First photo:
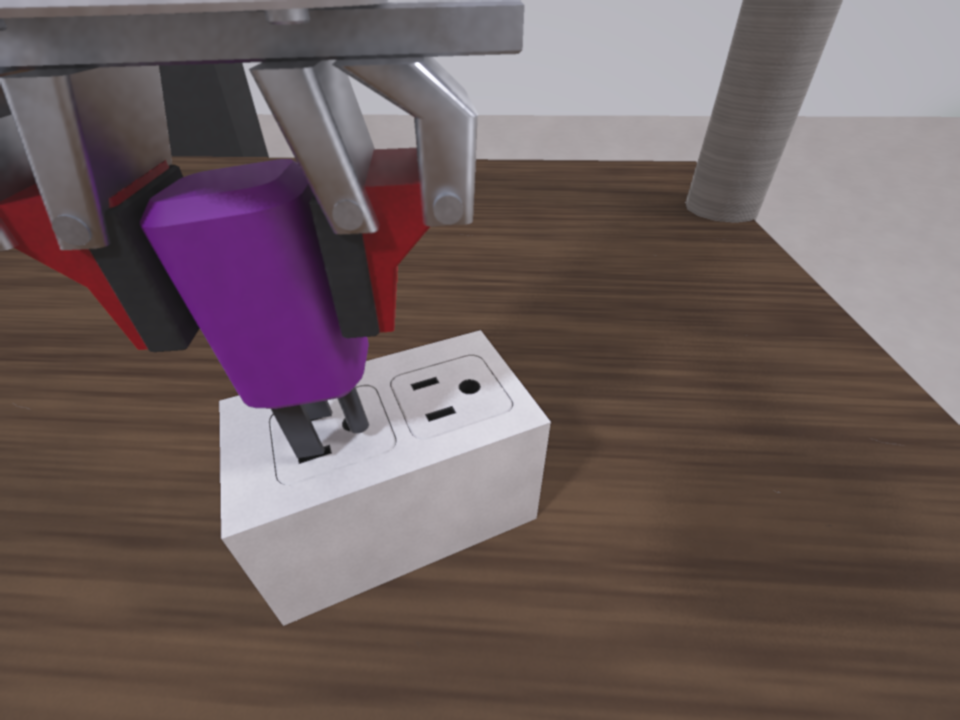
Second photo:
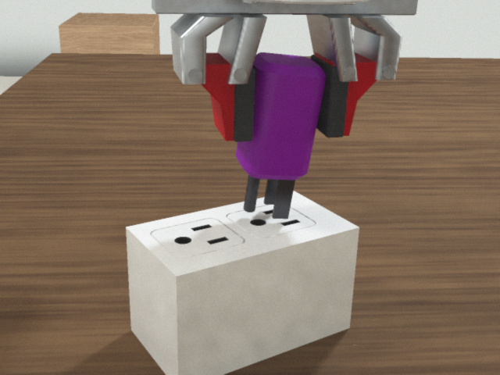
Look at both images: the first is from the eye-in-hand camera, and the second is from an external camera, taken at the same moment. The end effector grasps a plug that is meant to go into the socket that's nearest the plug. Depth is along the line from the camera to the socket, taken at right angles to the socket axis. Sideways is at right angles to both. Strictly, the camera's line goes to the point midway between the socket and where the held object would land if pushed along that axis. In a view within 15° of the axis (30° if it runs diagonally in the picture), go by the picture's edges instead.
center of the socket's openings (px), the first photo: (331, 429)
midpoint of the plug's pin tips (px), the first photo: (336, 431)
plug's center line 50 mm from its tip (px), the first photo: (252, 239)
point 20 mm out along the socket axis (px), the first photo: (312, 370)
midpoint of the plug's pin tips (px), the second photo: (263, 210)
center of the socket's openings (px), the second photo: (270, 219)
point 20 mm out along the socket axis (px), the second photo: (272, 171)
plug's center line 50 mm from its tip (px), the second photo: (283, 88)
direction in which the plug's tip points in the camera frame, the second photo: [-0.15, 0.91, 0.39]
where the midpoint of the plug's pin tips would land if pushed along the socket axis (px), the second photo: (262, 216)
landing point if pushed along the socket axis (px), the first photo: (338, 438)
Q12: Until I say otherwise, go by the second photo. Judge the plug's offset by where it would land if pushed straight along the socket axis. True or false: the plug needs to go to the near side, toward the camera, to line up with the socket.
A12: True
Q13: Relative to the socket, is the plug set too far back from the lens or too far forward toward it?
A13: Too far back from the lens, 2.4 mm.
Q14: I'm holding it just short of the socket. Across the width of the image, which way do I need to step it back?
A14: To the right.
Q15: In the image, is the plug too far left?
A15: Yes
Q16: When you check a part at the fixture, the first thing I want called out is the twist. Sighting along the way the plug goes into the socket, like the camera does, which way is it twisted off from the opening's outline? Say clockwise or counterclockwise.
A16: clockwise
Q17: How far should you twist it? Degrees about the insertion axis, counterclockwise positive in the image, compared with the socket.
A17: +18
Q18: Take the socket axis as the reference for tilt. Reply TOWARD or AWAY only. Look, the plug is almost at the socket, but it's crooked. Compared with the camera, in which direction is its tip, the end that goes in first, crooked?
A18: AWAY
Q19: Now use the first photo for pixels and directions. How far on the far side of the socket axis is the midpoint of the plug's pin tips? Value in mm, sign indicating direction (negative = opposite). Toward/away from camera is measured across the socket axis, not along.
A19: -3.8
